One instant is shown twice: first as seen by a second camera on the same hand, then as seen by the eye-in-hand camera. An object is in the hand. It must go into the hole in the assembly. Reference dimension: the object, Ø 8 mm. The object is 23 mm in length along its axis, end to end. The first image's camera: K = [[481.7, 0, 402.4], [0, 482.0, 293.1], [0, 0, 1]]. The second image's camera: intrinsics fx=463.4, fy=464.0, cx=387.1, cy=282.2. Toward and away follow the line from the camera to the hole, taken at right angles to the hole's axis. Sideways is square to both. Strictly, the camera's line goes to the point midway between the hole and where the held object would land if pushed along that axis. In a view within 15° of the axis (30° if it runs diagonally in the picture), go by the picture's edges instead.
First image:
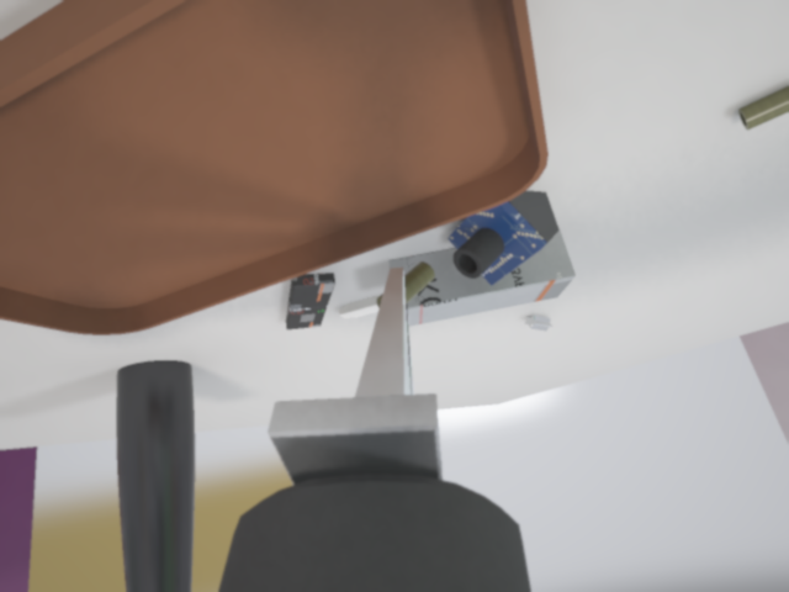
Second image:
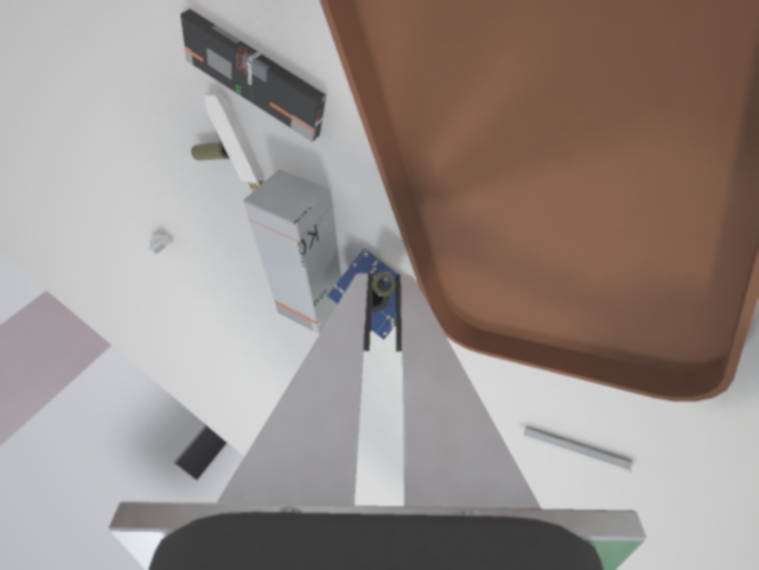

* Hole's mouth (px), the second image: (373, 296)
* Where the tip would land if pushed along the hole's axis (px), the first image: (450, 249)
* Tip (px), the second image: (384, 281)
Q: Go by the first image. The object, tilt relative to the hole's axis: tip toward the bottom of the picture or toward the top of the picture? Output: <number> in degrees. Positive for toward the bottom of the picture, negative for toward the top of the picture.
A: +0.8
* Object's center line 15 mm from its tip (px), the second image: (384, 283)
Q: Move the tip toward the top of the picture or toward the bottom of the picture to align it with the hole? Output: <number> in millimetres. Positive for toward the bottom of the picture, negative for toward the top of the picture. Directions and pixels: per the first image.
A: +9
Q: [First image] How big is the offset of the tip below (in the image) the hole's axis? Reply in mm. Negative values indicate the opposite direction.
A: -9
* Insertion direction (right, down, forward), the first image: [0.61, -0.56, 0.56]
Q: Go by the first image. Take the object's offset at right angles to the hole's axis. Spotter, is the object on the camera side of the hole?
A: No
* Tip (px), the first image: (426, 271)
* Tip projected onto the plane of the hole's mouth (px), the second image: (384, 279)
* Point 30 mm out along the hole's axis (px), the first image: (420, 309)
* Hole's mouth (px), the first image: (466, 264)
